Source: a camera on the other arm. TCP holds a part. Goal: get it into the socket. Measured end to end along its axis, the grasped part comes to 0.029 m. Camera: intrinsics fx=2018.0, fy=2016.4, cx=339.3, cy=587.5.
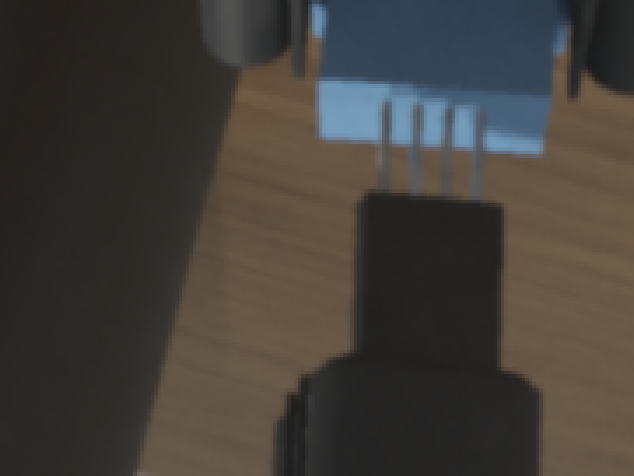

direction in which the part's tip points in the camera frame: [0.03, -0.99, 0.10]
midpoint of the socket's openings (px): [432, 117]
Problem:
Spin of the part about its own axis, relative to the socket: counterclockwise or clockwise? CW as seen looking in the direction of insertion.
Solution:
clockwise
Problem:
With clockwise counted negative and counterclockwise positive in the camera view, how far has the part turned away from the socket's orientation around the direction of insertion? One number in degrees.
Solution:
-14°
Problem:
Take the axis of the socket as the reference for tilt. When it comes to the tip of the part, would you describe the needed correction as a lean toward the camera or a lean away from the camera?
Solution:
Away
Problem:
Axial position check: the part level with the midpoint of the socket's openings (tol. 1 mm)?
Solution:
yes
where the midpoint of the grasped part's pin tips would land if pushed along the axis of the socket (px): [433, 100]
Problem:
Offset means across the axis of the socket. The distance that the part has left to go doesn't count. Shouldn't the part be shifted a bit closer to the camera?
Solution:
No
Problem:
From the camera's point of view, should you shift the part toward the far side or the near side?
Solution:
The far side
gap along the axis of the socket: 0.0005 m
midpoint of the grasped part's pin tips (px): [433, 106]
